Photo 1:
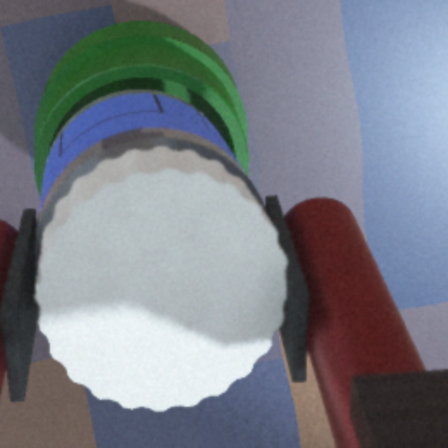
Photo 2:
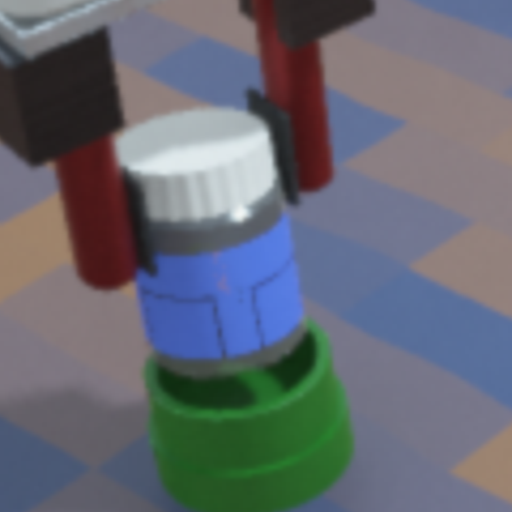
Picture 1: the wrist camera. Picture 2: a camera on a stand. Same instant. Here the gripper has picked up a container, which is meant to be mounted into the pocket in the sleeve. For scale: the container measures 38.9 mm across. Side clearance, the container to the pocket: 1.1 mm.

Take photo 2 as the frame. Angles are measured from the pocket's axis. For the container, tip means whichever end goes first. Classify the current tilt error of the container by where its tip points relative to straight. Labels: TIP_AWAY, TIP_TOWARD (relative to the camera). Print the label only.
TIP_TOWARD
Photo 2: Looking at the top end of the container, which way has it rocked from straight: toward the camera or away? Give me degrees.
Away from the camera, 8°
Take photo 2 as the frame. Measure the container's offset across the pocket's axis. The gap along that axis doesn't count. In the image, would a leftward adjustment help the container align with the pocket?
No
